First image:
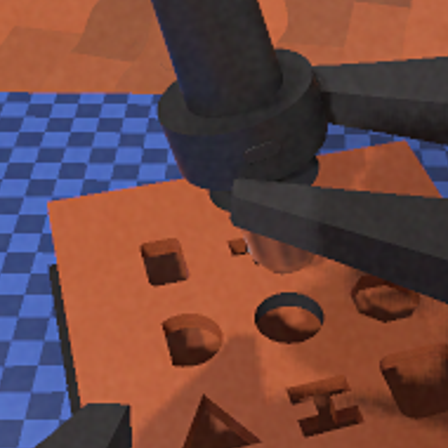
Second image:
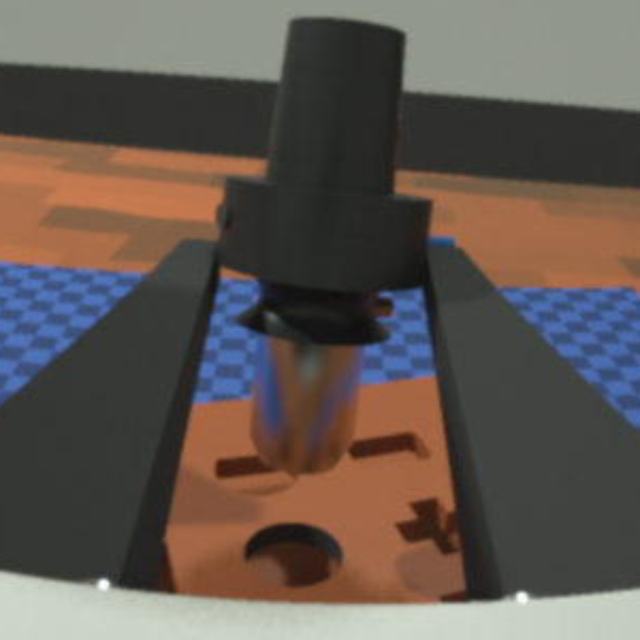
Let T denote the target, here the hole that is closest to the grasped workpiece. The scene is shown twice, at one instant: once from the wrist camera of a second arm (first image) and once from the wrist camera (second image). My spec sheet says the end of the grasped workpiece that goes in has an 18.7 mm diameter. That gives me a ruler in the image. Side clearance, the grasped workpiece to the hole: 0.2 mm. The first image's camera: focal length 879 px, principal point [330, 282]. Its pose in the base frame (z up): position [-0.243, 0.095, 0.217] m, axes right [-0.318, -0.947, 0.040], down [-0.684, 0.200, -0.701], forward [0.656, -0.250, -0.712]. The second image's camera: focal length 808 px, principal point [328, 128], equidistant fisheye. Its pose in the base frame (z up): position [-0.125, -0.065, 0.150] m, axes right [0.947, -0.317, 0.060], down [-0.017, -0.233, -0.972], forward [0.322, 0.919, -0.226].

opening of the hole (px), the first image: [289, 317]
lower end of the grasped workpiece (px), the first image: [289, 255]
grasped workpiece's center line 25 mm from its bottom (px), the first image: [263, 177]
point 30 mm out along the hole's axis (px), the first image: [289, 236]
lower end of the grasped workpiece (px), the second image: [297, 459]
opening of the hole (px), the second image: [293, 553]
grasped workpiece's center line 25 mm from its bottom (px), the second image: [313, 325]
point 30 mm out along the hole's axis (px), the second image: [300, 430]
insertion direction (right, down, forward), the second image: [-0.06, 0.97, 0.23]
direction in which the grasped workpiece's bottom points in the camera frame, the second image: [-0.11, 0.99, -0.03]
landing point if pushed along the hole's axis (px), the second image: [292, 553]
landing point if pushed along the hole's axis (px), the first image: [289, 317]

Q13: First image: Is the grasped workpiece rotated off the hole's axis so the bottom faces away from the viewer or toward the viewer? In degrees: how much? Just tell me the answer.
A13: 4° toward

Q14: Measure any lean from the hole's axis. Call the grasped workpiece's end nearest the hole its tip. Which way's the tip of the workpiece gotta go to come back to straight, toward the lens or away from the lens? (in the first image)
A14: Away

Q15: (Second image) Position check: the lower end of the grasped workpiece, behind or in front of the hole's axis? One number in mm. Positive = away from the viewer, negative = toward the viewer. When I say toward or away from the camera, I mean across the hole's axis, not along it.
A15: 0.0

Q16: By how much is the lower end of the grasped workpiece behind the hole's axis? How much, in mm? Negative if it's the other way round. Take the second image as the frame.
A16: 0.0
